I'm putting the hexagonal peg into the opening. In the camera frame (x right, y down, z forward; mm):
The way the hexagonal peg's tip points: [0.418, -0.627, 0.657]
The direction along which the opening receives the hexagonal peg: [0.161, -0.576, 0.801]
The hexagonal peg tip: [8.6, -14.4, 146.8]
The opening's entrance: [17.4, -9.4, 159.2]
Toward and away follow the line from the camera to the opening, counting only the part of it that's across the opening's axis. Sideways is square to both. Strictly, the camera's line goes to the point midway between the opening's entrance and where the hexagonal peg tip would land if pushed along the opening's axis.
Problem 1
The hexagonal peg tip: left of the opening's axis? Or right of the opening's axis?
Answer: Left
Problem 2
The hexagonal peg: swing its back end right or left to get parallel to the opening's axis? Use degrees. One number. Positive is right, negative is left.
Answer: 14.6
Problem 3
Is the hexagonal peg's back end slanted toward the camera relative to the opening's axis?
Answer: No
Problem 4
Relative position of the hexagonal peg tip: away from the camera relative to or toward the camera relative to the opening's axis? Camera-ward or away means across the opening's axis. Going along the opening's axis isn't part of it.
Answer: Toward
